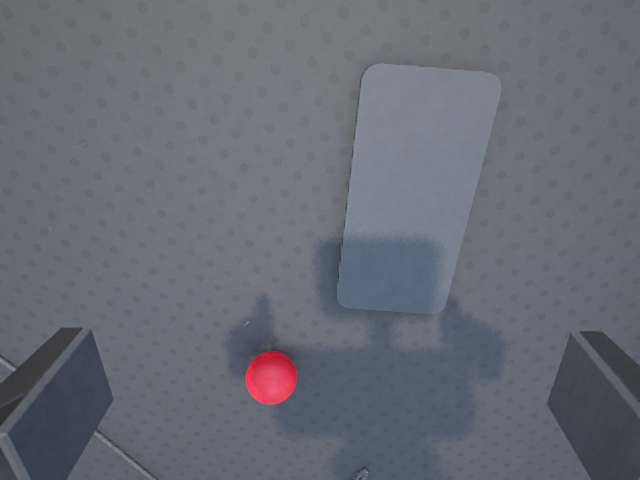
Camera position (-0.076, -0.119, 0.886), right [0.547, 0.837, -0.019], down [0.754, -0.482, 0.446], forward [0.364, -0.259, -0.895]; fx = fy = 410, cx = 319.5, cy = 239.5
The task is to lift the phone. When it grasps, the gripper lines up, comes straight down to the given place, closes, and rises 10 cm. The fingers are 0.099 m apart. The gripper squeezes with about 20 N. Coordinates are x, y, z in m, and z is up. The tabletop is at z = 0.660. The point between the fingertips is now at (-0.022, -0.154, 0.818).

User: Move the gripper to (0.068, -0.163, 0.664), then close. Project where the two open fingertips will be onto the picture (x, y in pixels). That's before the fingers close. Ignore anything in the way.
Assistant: (315, 288) and (470, 289)

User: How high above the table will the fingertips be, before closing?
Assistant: 0.004 m

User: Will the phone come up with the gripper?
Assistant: Yes
